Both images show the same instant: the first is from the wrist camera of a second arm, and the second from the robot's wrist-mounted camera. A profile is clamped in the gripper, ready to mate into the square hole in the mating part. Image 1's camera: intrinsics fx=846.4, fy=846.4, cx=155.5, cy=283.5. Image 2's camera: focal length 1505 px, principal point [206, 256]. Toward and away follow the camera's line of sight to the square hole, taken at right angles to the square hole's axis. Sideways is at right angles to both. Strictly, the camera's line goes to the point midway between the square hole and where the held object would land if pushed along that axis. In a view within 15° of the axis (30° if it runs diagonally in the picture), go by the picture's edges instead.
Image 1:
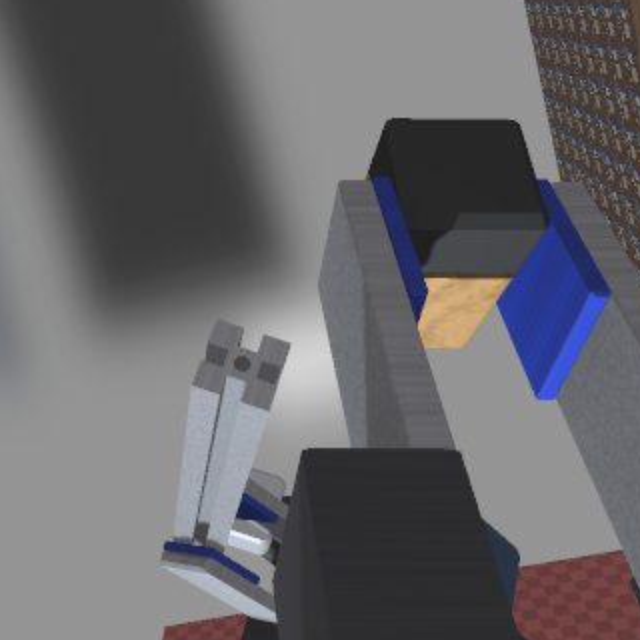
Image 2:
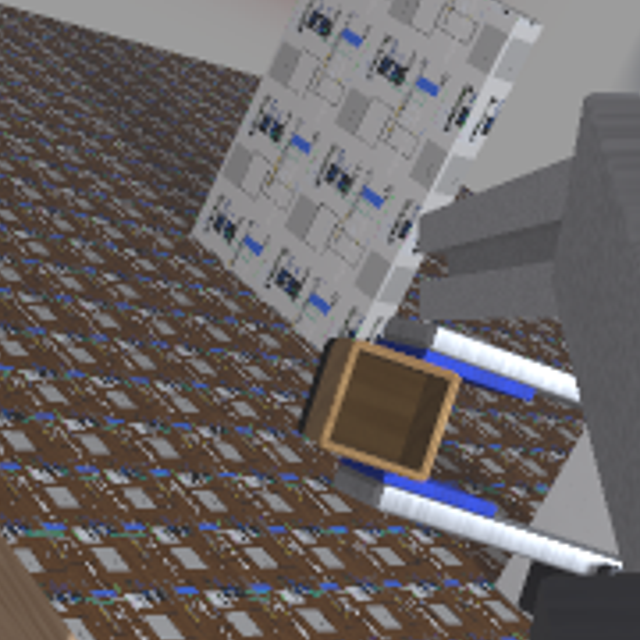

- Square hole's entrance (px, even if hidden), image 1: [399, 298]
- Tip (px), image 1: [242, 363]
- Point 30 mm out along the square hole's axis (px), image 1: [359, 377]
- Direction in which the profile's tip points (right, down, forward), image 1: [0.02, -0.53, -0.85]
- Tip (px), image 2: [469, 267]
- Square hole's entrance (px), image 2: [389, 410]
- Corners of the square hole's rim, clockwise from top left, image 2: [359, 348], [451, 380], [420, 472], [328, 441]
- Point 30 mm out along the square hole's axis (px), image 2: [426, 422]
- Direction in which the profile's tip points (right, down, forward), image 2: [-0.05, 0.05, 1.00]
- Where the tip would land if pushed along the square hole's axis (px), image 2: [436, 272]
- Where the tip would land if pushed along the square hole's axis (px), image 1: [257, 297]
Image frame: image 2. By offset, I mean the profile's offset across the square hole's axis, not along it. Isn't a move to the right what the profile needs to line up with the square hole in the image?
No
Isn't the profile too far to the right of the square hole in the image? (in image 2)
Yes
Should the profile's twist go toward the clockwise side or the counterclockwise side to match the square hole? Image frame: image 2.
clockwise
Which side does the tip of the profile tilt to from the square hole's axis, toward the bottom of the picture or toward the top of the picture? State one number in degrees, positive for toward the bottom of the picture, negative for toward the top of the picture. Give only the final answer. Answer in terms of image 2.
0
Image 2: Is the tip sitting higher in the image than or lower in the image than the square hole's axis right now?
Higher
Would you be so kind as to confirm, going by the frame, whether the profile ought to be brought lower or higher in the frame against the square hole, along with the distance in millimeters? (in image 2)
Lower, 22.1 mm
